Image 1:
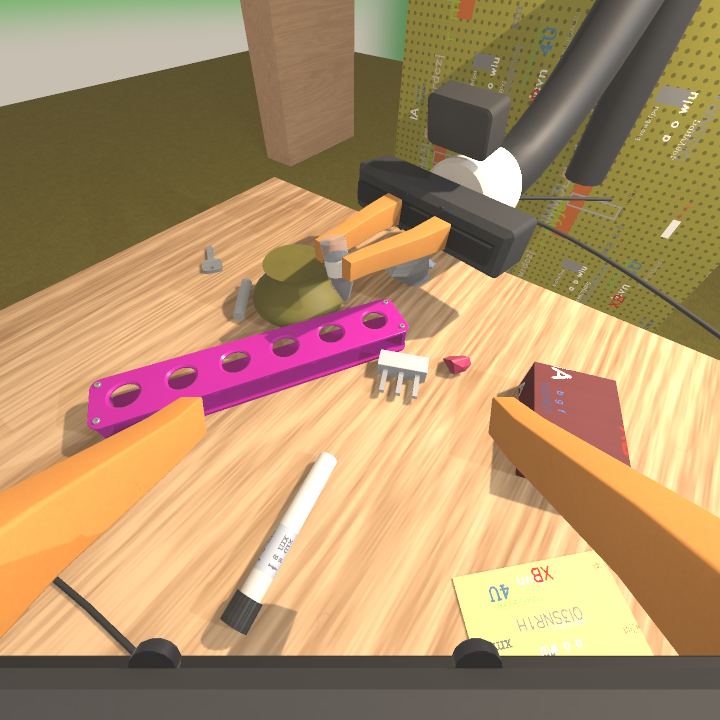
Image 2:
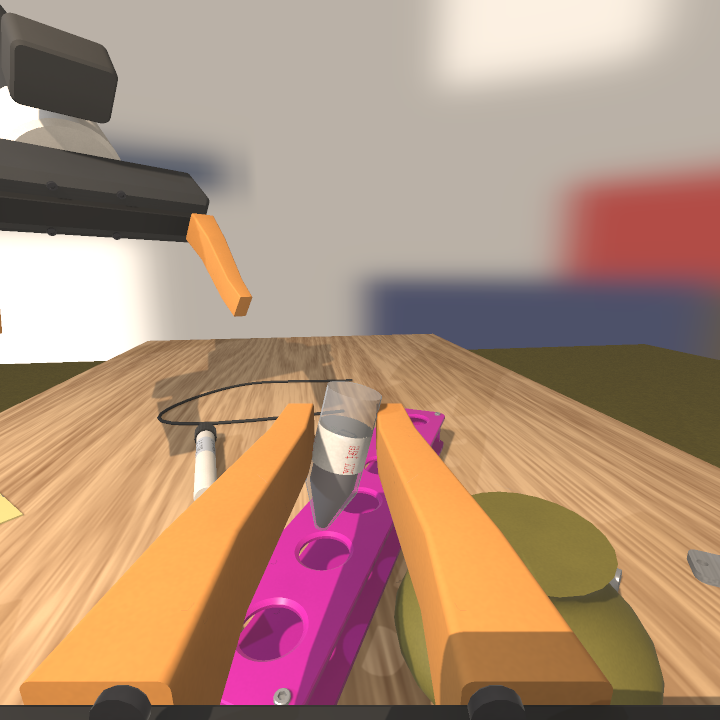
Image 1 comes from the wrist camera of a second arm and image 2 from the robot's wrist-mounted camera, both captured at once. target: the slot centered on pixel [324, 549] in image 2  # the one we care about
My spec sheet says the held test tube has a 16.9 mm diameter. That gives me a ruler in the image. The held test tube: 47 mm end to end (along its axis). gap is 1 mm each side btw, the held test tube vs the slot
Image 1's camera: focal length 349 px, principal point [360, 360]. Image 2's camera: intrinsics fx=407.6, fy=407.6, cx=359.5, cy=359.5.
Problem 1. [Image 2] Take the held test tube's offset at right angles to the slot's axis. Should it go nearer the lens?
No
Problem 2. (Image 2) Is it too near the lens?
Yes
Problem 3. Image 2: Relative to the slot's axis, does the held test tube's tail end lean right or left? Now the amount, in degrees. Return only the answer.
14 degrees right
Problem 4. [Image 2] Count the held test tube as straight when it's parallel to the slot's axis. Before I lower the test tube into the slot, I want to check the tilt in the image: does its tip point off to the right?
No
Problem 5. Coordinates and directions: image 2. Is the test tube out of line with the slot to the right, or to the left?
left
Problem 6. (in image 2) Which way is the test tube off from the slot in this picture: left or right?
left
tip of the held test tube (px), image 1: [345, 300]
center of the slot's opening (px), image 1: [331, 332]
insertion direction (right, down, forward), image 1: [-0.02, 0.62, 0.78]
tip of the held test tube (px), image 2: [321, 526]
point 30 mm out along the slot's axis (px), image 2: [322, 475]
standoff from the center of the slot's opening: 21 mm
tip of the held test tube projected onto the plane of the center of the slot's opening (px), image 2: [322, 582]
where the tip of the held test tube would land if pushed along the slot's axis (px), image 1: [346, 321]
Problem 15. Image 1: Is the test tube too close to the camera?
No.
